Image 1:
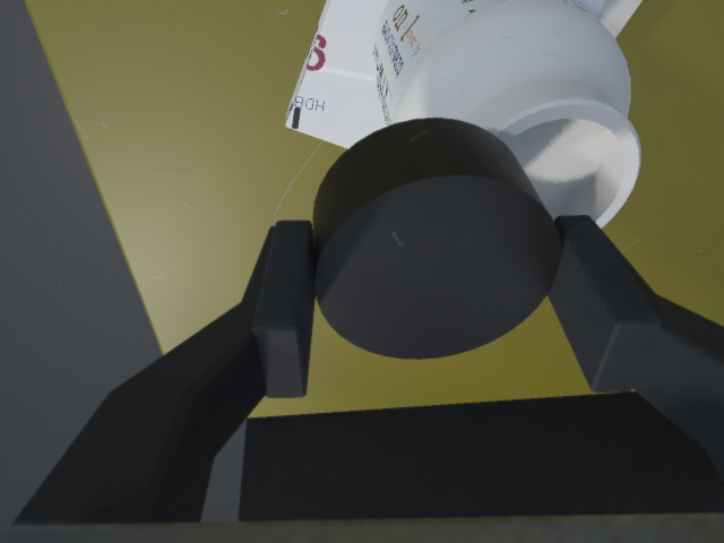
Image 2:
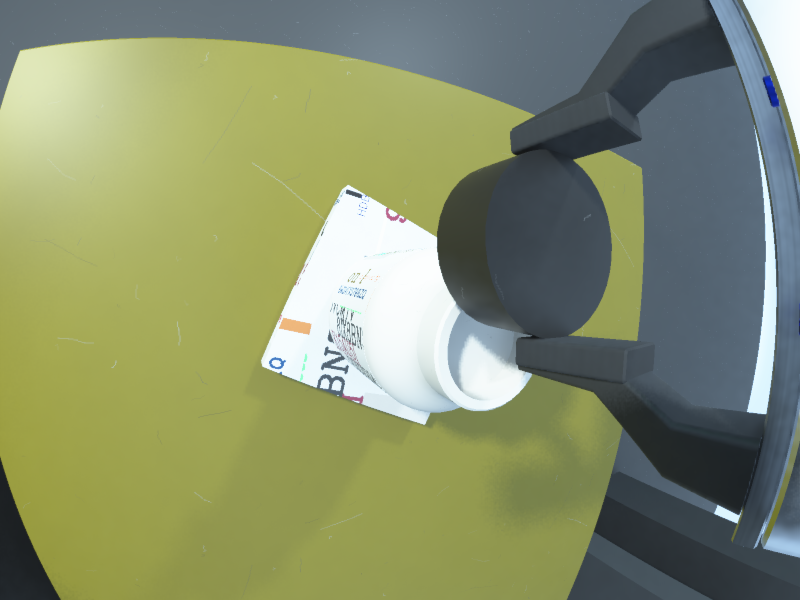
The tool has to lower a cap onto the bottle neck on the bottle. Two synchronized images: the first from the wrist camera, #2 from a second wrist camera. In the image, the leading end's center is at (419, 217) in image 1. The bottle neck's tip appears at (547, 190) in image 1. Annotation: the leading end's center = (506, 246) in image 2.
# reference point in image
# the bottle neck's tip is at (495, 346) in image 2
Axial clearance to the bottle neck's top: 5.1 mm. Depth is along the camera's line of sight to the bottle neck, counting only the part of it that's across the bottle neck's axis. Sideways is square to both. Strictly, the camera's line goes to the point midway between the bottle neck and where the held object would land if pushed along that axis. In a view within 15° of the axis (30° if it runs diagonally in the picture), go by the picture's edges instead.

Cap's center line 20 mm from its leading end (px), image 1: (436, 276)
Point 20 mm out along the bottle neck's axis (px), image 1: (580, 243)
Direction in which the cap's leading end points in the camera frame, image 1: [-0.09, -0.68, 0.73]
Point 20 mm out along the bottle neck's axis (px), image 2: (539, 359)
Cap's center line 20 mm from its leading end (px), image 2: (555, 243)
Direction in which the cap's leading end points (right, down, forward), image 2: [-0.41, -0.08, 0.91]
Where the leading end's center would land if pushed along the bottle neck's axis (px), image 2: (495, 246)
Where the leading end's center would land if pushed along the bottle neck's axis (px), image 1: (415, 204)

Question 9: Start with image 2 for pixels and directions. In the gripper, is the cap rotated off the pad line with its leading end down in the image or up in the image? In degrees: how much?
Up, 4°

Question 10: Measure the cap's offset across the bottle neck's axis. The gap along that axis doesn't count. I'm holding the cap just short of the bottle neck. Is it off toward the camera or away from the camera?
It's off toward the camera.
